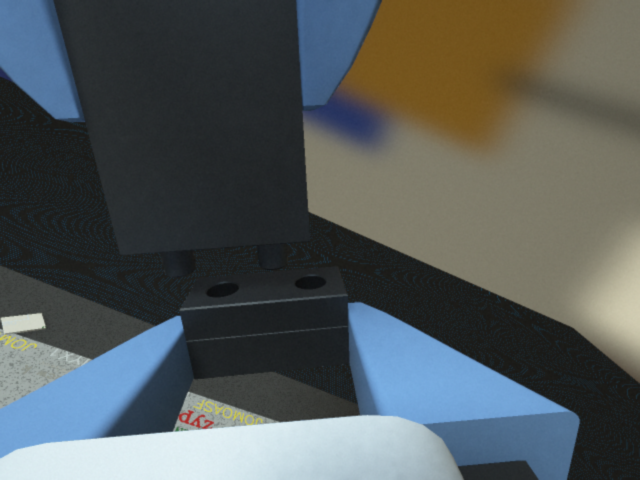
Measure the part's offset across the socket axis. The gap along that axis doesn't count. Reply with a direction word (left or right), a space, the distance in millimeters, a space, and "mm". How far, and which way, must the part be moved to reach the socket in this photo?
right 10 mm

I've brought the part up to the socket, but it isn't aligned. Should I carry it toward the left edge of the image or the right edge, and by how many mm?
The right edge, 10 mm
